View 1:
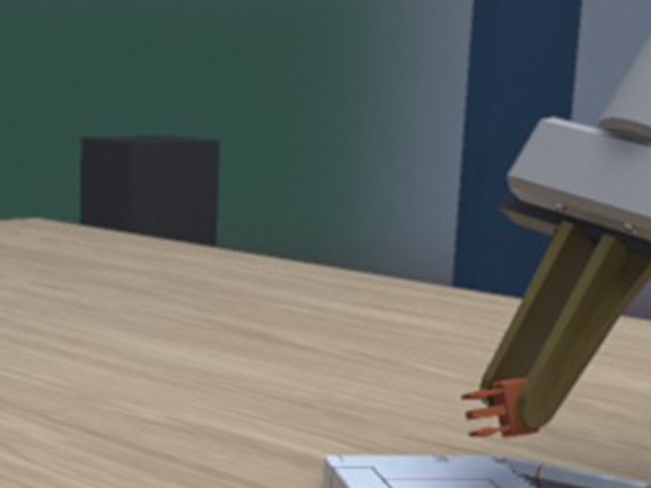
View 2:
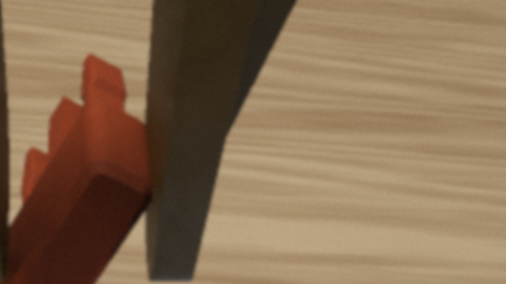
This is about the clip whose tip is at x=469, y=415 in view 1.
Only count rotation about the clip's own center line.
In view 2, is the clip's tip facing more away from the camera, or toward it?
Away

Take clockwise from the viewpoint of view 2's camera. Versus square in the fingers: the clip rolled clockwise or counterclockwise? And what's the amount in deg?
Clockwise, 30°

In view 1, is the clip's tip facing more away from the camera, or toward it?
Toward

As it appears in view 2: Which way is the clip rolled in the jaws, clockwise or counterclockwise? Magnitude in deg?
Clockwise, 30°
